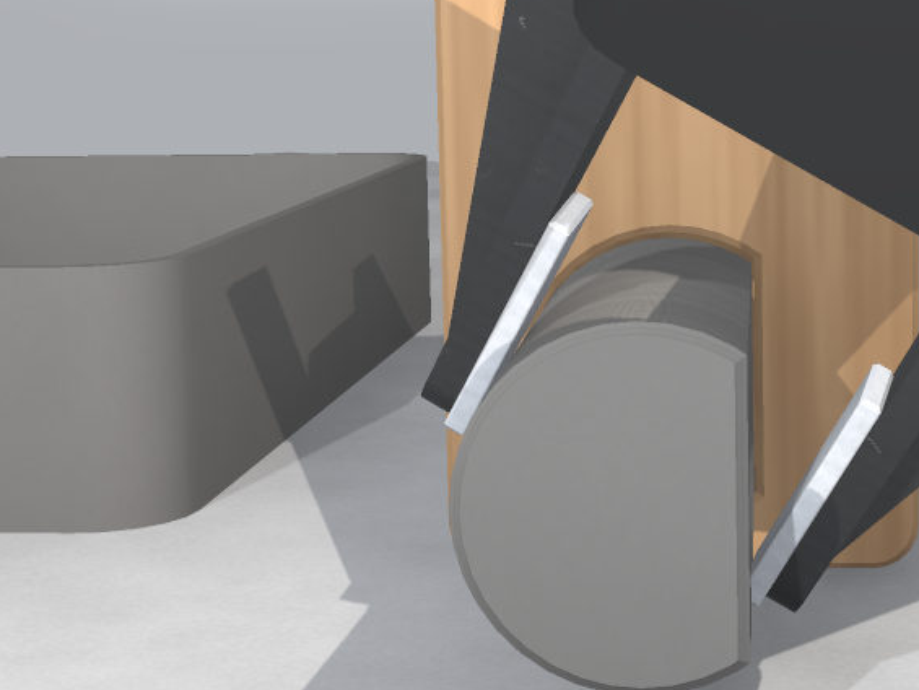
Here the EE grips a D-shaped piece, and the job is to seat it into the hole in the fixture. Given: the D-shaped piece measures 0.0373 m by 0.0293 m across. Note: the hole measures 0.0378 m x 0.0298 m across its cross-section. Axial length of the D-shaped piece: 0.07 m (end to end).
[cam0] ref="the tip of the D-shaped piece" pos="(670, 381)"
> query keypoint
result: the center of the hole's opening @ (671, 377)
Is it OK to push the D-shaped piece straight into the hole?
Yes. It's lined up and straight, so guide it straight in.
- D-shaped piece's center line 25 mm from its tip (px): (660, 420)
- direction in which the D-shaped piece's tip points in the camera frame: [0.06, -0.12, 0.99]
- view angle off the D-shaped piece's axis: 11°

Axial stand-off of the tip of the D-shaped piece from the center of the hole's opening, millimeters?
Unclear when looking along the axis: about 0 to 10 mm. A side view would help.
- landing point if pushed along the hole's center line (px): (671, 376)
